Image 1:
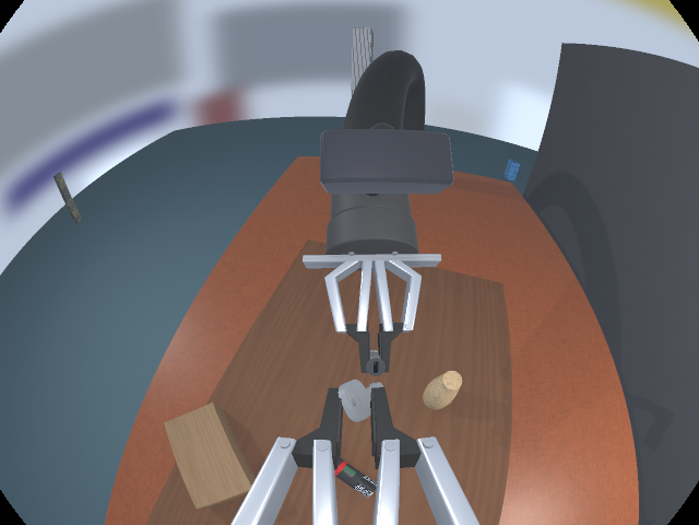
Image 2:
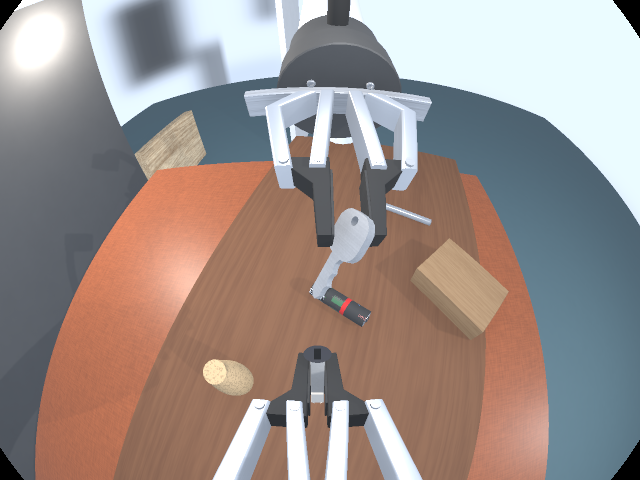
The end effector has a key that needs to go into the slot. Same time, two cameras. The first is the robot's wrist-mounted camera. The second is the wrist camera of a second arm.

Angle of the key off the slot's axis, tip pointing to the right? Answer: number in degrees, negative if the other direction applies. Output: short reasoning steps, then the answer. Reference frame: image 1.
Tip at [380, 385]
30 mm back along its center line: [358, 399]
If it were straight, that would be at [385, 405]
The difference has a component of 25.0 px to the left
At about 2.05 px/mm, that's 25.0 / 2.05 = 12.2 mm
Its rear end leans asin(12.2 / 30) = 24° that way, so its tip points to the right
=> 24
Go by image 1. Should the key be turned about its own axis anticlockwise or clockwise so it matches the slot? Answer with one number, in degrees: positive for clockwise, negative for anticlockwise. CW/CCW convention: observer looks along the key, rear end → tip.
29
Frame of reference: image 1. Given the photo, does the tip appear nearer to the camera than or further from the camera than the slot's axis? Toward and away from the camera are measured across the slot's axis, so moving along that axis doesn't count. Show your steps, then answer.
Image 1: tip at [380, 385], slot at [375, 367]
Image 2: tip at [315, 297], slot at [317, 353]
Let g be the gap along the axis, d the offset away from image 1's camera, and s the offset to the right in image 1
s ≈ -0.3 mm
In image 1 it looks 12.0 mm out along the axis: 0.27 g + 0.96 d = 12.0
In image 2 it looks 25.5 mm out along the axis: 0.77 g + 0.62 d - 0.17 s = 25.5
Solving: g = 29.7 mm, d = 4.1 mm
=> further
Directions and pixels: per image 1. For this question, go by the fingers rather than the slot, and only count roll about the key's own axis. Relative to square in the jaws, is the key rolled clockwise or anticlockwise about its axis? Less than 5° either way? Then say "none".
anticlockwise
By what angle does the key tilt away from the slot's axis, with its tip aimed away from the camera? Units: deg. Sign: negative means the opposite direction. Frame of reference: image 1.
12
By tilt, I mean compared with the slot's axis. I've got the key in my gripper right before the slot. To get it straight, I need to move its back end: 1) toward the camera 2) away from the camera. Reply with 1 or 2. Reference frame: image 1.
2
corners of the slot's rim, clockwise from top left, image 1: [373, 361], [378, 361], [378, 372], [373, 372]
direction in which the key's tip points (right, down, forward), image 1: [0.48, 0.20, 0.85]
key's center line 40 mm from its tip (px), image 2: [359, 218]
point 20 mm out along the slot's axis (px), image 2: [317, 320]
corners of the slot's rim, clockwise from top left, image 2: [314, 348], [320, 348], [321, 359], [313, 359]
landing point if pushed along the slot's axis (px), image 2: [315, 348]
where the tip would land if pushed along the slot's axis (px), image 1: [376, 372]
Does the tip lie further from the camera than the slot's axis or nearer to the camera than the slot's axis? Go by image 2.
further
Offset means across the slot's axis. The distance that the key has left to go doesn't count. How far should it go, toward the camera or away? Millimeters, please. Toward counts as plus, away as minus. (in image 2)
+4.0 mm
